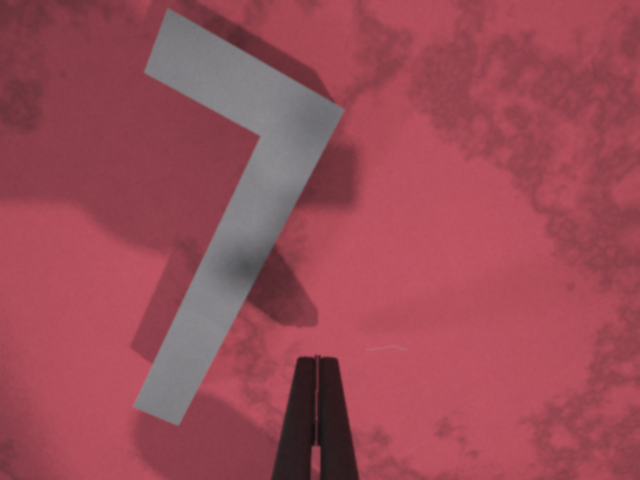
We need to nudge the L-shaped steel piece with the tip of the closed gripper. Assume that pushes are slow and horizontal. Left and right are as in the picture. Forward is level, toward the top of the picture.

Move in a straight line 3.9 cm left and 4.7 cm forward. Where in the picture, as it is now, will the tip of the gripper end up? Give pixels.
(211, 254)

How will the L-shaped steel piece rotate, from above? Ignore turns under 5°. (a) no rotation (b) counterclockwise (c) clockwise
c

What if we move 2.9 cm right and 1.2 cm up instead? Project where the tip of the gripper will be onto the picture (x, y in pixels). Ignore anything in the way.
(395, 384)
